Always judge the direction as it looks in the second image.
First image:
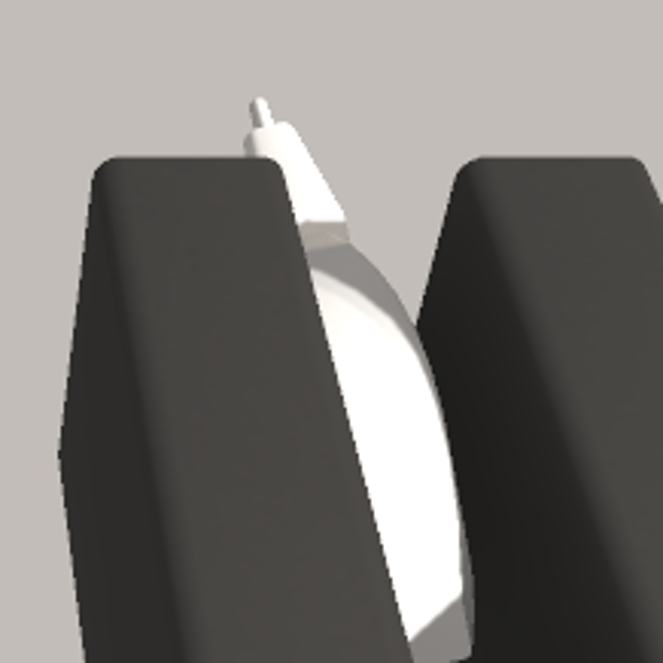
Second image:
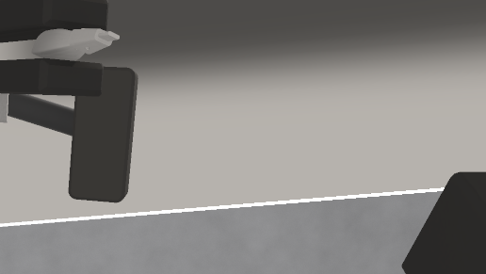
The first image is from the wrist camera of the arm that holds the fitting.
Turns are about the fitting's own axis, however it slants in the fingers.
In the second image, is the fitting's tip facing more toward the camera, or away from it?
toward

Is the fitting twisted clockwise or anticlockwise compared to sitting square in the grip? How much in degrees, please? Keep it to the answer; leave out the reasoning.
clockwise, 18 deg
